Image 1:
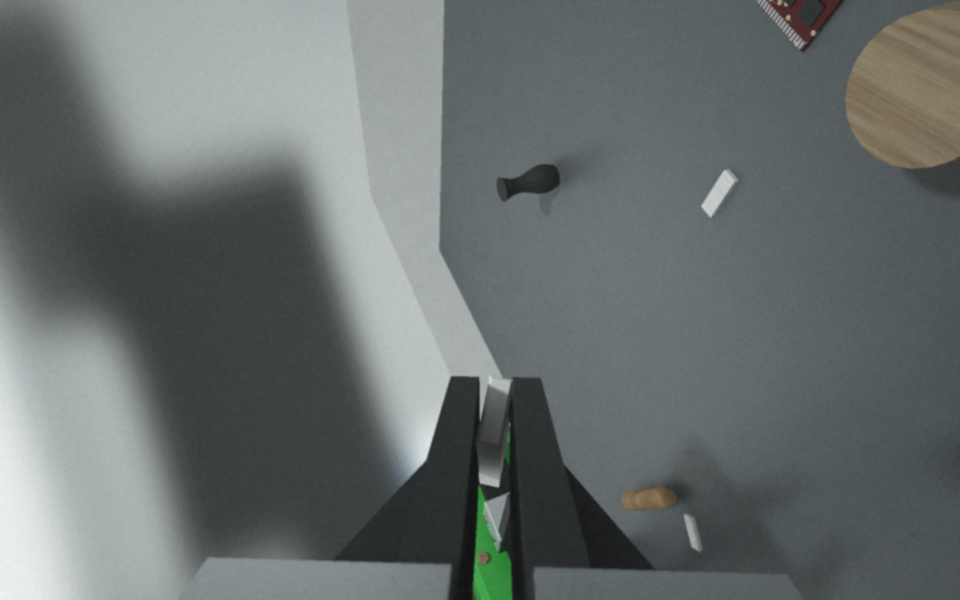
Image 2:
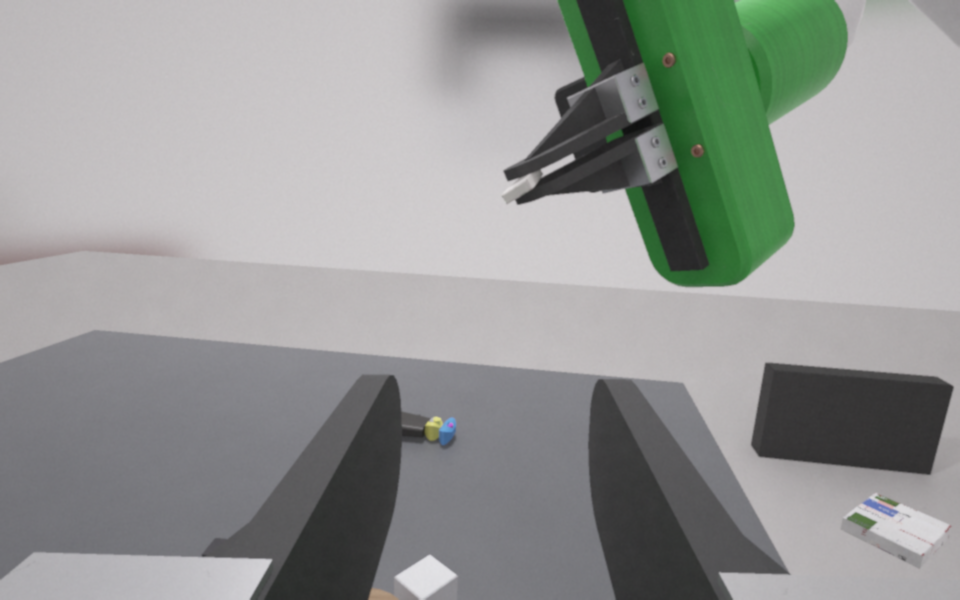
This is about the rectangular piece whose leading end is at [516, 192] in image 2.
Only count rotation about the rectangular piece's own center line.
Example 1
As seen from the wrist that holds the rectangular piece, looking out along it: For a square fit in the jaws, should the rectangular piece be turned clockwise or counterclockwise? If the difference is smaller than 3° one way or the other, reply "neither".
counterclockwise
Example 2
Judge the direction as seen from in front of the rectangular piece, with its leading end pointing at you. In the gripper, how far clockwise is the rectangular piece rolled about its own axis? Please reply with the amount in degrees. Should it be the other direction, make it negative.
-10
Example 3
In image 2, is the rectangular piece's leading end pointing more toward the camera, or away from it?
toward
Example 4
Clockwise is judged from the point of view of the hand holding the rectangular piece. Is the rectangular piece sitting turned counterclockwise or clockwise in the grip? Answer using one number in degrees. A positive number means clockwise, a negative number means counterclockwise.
10
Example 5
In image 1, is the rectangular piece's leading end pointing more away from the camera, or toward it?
away
